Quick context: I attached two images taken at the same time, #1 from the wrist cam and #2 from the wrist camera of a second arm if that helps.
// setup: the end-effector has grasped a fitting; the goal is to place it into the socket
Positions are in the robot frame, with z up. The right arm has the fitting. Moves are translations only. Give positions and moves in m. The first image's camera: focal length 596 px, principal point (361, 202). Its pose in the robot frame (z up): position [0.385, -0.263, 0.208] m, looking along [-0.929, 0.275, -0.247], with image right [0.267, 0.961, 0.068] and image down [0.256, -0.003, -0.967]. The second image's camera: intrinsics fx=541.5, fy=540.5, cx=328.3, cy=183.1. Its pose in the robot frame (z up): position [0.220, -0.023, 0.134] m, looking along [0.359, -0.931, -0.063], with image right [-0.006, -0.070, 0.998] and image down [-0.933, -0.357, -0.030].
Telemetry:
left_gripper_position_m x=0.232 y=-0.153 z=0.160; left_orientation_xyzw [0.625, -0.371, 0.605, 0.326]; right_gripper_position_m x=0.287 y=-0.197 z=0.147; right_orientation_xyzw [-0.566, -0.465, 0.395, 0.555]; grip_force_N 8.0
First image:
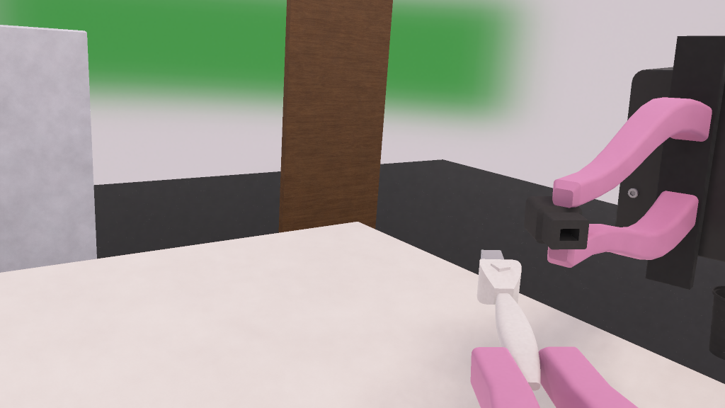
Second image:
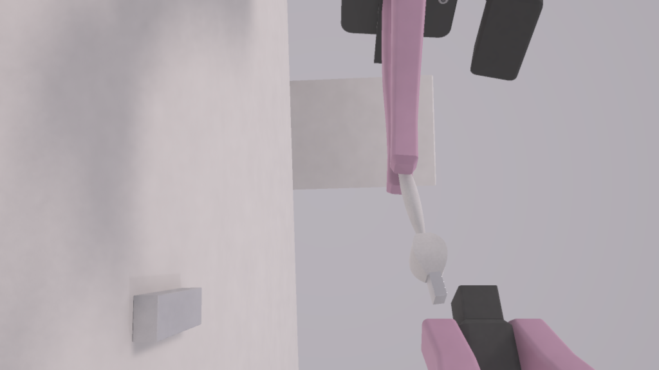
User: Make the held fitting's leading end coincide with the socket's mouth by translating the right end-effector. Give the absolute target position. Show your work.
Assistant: Now at x=0.287 y=-0.197 z=0.147
Move by x=-0.003 y=0.027 z=0.004
x: 0.287 - 0.003 = 0.284
y: -0.197 + 0.027 = -0.170
z: 0.147 + 0.004 = 0.151
=> x=0.284 y=-0.170 z=0.151
